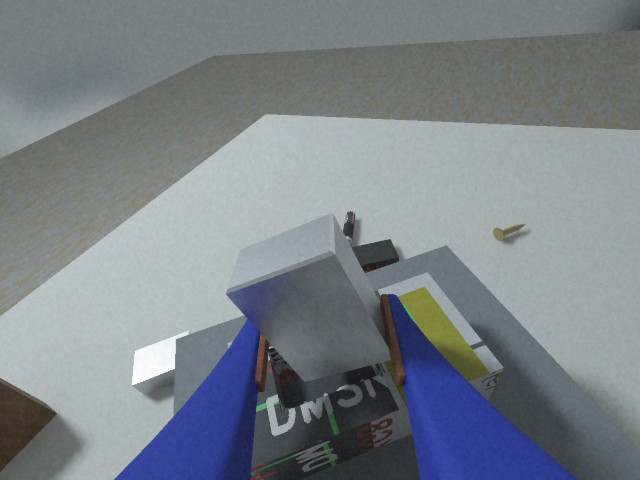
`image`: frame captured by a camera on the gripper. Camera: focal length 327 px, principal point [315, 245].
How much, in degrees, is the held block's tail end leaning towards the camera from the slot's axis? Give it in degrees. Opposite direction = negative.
-9

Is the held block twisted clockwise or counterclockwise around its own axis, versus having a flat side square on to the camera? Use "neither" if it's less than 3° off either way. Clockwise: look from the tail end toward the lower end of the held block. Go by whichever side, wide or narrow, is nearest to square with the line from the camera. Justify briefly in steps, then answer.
Across its lower end, its midline runs from [309, 358] to [388, 336]
Square to the camera, that would run from [312, 373] to [381, 322]
So it's rolled about 25° clockwise
Answer: Clockwise

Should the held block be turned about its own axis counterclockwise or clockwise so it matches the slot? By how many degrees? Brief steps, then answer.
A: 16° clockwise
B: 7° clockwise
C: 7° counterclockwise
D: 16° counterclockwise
Across its lower end, its midline runs from [309, 358] to [388, 336]
Matched to the slot, that would run from [310, 368] to [384, 327]
So it's rolled about 16° clockwise
Answer: D

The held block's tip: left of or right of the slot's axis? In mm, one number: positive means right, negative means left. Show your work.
Lower end at [347, 348], slot at [323, 360]
Gap along the axis ≈ 4.8 mm
Pushed straight in, it lands at [348, 355]
Its miss has a component of 25.8 px right
Scale that way ≈ 3.06 px/mm
Offset = 25.8 / 3.06 = 8.4 mm
Answer: +8.4

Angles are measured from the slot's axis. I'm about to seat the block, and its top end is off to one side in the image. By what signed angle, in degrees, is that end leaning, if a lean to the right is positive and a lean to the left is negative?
-15°

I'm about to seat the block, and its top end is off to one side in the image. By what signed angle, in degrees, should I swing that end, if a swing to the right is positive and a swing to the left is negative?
15°
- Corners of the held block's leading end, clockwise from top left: [309, 339], [384, 317], [392, 358], [308, 380]
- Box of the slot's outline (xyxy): [267, 316, 385, 412]
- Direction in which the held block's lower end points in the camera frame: [0.44, 0.73, 0.53]
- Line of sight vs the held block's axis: 40°
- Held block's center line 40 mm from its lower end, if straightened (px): [330, 260]
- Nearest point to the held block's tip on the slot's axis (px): [321, 352]
